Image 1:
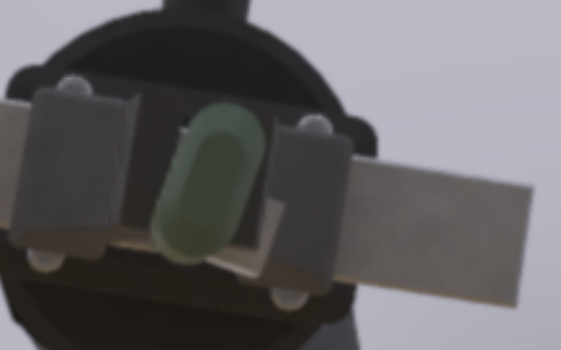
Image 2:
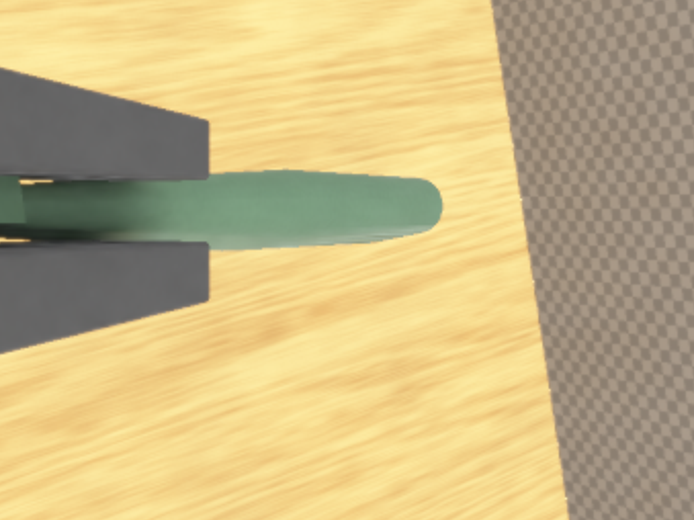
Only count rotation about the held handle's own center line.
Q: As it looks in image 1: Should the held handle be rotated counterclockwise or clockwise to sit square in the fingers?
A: Counterclockwise
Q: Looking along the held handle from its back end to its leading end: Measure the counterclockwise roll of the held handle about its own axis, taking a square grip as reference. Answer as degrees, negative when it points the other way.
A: +11
